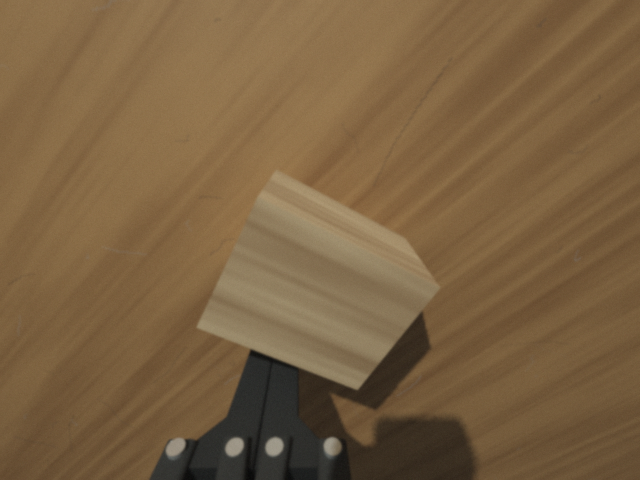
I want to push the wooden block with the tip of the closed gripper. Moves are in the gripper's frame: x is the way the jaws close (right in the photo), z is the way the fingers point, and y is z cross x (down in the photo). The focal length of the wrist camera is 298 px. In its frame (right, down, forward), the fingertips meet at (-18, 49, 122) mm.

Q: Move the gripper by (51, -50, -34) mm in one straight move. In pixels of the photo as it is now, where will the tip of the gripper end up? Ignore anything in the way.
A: (464, 308)

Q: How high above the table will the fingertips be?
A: 48 mm

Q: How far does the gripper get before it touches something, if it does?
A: About 10 mm

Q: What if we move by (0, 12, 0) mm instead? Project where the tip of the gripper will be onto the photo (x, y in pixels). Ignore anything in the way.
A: (277, 381)
